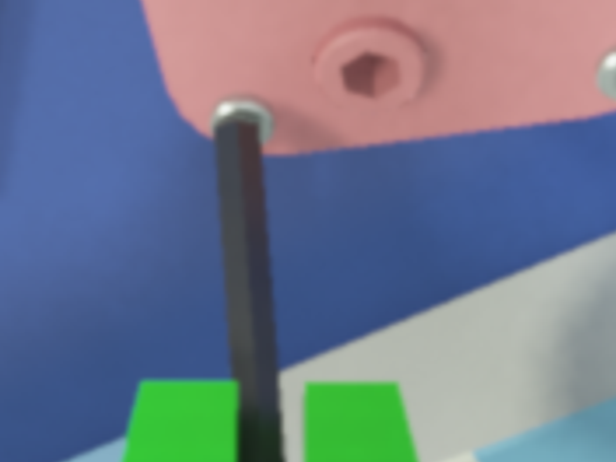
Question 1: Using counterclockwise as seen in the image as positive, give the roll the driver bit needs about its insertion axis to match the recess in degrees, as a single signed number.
10
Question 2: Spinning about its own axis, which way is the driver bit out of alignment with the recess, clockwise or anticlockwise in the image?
It's out clockwise.
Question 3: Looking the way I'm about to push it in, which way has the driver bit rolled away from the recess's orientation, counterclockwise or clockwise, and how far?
Clockwise, 10°.
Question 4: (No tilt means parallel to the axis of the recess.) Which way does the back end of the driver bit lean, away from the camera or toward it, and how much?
Away from the camera, 23 degrees.
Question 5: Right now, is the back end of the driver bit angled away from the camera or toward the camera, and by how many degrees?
Away from the camera, 23 degrees
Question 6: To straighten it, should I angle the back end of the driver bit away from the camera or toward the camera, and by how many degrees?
Toward the camera, 23 degrees
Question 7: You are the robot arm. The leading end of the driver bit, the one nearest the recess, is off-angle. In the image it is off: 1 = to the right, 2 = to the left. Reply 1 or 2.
2
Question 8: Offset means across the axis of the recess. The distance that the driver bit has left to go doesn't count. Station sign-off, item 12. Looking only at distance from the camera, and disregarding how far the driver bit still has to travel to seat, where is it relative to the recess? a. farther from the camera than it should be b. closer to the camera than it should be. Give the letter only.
a
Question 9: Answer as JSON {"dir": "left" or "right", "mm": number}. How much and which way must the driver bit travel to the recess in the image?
{"dir": "right", "mm": 11}
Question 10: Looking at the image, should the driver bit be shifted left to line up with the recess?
No
